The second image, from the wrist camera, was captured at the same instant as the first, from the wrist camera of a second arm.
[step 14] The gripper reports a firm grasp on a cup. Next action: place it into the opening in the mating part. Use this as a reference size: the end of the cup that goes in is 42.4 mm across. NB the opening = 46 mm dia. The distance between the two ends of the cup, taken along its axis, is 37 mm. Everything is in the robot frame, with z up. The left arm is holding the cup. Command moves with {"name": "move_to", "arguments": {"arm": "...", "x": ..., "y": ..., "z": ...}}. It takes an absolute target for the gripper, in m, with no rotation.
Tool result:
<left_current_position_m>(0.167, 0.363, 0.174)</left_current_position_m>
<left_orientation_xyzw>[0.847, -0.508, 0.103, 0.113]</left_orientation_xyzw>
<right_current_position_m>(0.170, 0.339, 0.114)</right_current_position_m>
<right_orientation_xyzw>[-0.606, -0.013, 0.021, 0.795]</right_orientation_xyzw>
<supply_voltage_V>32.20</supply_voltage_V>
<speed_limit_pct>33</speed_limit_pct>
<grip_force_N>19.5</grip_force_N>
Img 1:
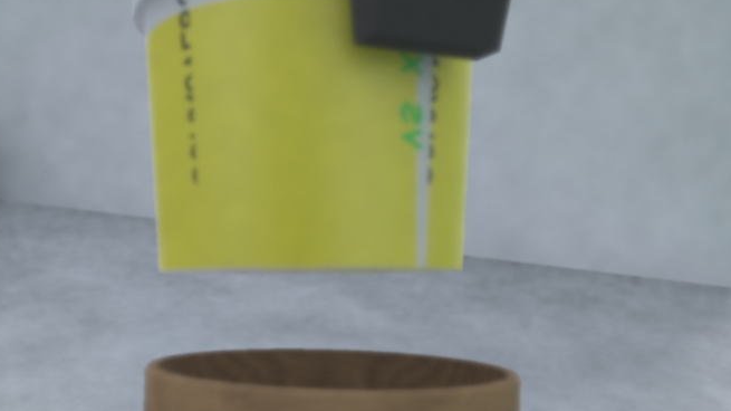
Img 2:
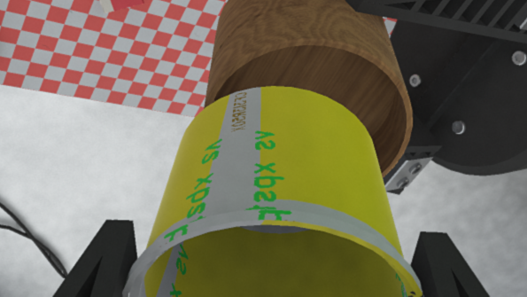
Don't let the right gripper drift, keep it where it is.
{"name": "move_to", "arguments": {"arm": "right", "x": 0.170, "y": 0.339, "z": 0.114}}
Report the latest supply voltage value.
32.20 V
